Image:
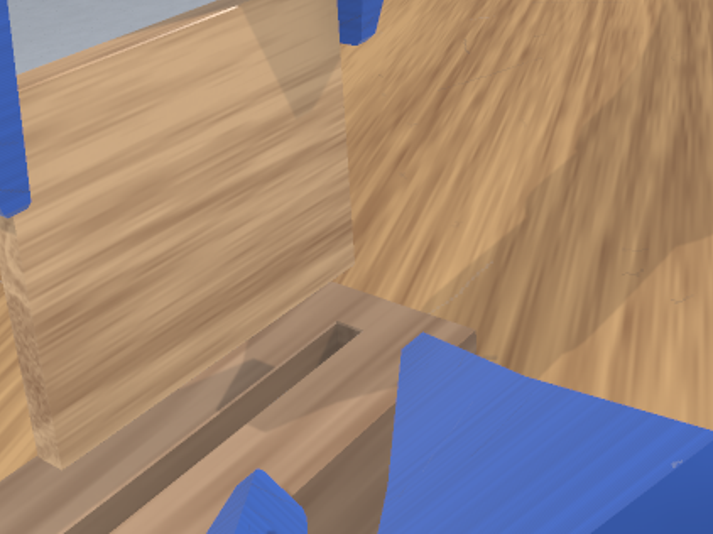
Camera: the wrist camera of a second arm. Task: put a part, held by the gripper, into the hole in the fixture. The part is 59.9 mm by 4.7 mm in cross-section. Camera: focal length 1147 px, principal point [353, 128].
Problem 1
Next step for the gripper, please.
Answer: It's lined up and straight, so guide it straight in.
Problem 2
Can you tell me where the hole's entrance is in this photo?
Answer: [225, 422]
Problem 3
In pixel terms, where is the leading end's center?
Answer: [216, 349]
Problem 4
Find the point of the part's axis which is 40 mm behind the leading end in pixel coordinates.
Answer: [183, 88]
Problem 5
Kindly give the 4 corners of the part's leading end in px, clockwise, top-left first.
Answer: [38, 458], [332, 258], [354, 265], [62, 471]
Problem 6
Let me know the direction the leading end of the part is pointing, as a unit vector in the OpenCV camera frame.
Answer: [0.06, 0.92, 0.38]
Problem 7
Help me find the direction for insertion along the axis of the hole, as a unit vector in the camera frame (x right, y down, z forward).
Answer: [0.07, 0.92, 0.39]
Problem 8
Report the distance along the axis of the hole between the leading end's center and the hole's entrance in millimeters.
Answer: 13 mm
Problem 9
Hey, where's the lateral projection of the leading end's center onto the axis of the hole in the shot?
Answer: [215, 349]
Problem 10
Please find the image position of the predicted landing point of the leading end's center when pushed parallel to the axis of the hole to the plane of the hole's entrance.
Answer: [226, 423]
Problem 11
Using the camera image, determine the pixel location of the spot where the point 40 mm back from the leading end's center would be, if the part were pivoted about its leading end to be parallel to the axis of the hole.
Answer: [181, 89]
